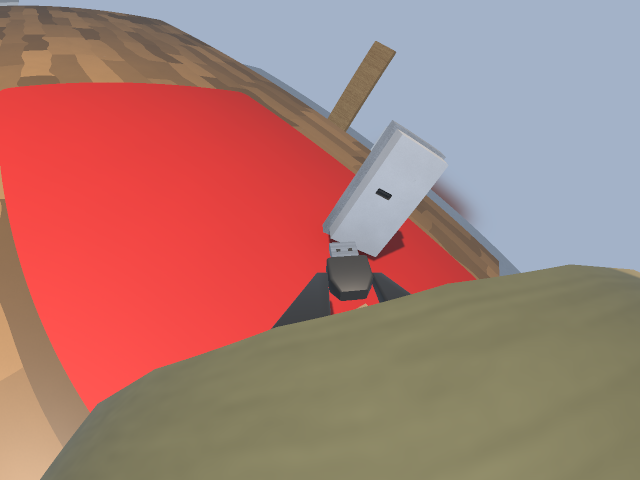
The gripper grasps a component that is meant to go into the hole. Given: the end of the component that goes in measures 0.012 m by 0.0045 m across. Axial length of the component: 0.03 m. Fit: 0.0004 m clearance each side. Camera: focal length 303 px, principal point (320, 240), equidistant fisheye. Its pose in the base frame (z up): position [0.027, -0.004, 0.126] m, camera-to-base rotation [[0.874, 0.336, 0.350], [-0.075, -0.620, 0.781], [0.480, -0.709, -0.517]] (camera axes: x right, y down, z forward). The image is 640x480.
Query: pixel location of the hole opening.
(383, 194)
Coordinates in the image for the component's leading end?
(341, 245)
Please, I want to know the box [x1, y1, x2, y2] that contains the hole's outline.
[374, 187, 392, 200]
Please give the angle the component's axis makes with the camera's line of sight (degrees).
42 degrees
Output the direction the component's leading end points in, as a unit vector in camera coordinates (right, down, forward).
[-0.10, -0.63, 0.77]
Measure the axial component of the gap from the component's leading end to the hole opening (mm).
83.7 mm
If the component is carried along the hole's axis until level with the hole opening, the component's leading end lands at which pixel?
(329, 170)
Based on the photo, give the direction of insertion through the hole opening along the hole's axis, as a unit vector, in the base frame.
[0.04, 1.00, 0.00]
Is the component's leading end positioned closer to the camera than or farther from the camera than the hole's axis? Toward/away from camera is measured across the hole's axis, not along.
closer
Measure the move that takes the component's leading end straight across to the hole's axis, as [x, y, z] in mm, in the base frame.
[44.8, -1.8, 2.6]
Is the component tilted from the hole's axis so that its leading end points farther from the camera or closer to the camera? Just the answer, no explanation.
closer
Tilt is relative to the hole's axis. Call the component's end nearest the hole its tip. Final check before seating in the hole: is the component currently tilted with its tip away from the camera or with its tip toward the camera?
It is tilted with its tip 3° toward the camera.
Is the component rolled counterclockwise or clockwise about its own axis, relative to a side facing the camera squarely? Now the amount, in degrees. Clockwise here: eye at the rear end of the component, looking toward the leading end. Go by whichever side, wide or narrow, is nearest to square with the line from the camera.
clockwise, 14 degrees
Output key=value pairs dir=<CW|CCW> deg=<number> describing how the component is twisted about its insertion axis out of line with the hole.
dir=CCW deg=28
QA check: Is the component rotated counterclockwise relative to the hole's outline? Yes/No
Yes
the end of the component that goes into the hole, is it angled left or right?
left
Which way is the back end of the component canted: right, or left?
It's canted right.
